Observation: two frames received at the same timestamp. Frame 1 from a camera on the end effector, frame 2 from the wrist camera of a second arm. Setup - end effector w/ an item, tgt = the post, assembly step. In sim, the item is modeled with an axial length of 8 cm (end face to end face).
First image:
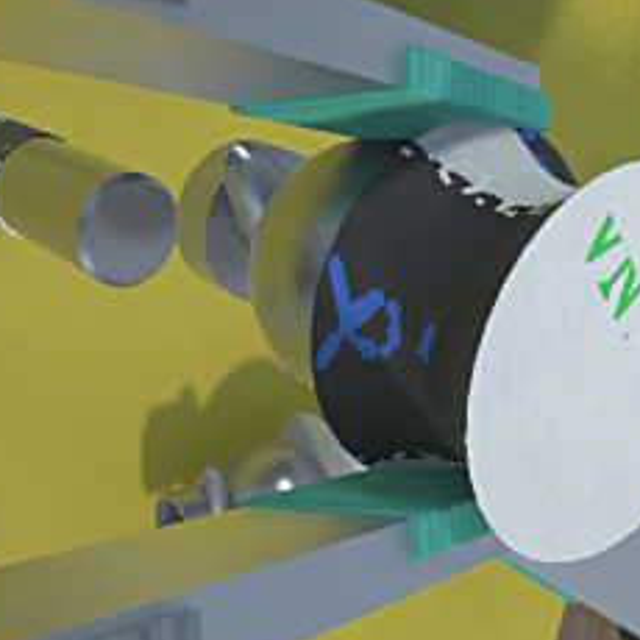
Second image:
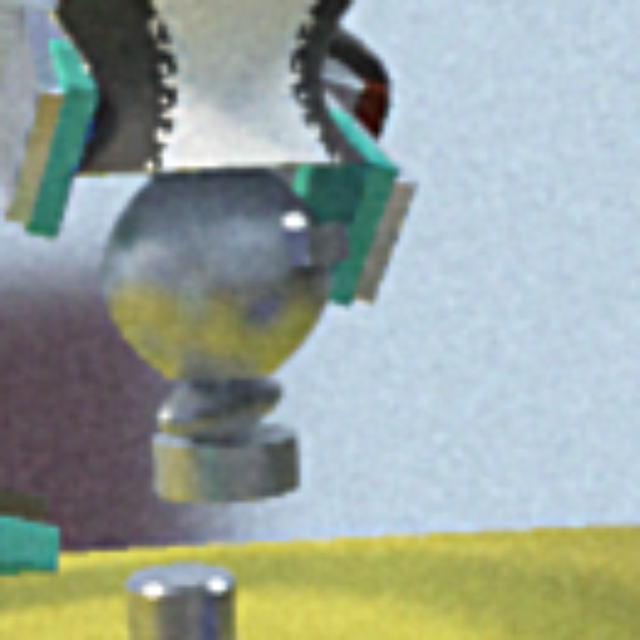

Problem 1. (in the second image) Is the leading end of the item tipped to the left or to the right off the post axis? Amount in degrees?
1° right
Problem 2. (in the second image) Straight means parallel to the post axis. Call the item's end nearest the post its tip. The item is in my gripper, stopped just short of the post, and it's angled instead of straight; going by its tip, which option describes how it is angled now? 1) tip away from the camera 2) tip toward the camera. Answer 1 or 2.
1
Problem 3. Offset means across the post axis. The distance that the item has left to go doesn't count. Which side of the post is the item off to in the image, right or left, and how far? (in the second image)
Right, 8.9 mm
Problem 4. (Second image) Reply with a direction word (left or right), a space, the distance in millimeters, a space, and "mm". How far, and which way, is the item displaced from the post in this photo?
right 8.9 mm
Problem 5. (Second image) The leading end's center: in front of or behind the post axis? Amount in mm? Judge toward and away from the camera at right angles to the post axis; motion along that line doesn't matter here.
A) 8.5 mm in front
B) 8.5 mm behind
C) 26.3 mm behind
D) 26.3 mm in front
A
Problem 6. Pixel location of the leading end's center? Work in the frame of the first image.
[238, 213]
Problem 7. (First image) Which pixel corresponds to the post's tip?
[131, 232]
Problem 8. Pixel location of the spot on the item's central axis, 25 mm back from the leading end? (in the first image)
[332, 251]
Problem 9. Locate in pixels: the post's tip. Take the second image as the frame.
[179, 574]
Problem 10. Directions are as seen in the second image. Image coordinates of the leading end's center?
[228, 488]
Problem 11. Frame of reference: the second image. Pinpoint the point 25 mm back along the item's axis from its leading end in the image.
[220, 339]
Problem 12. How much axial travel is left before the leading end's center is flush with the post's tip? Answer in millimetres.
16.5 mm
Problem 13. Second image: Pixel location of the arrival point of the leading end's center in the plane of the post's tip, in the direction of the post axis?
[231, 583]
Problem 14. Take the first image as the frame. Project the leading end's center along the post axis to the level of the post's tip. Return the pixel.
[189, 194]
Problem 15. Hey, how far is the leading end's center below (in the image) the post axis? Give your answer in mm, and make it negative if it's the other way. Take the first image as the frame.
-9.6
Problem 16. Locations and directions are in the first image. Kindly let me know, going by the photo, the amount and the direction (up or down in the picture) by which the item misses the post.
Up, 9.6 mm
